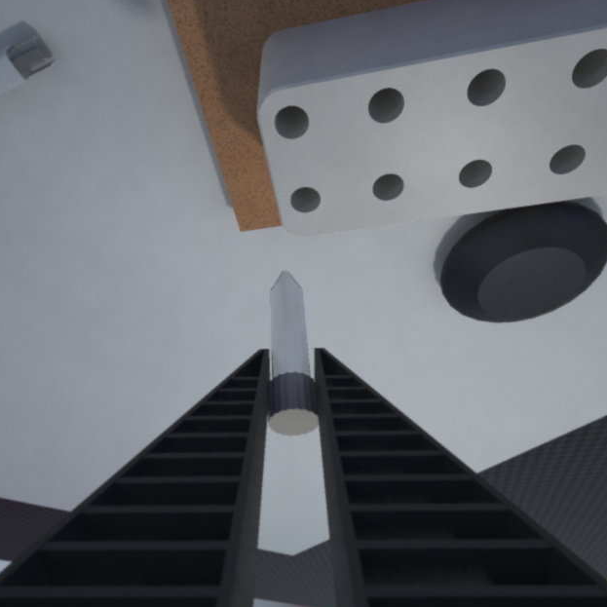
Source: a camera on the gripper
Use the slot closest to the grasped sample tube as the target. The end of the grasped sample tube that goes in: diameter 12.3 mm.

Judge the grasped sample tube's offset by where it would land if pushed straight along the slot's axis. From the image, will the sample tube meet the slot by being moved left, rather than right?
No
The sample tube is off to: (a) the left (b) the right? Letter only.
a
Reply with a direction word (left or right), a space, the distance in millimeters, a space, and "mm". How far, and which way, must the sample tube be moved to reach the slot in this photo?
right 9 mm
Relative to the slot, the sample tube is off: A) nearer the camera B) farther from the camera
B
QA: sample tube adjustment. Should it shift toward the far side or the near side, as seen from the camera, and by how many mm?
Near side, 8 mm
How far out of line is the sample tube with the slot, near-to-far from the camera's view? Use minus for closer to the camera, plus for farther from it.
+8 mm
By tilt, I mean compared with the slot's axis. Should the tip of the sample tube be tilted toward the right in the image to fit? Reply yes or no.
yes
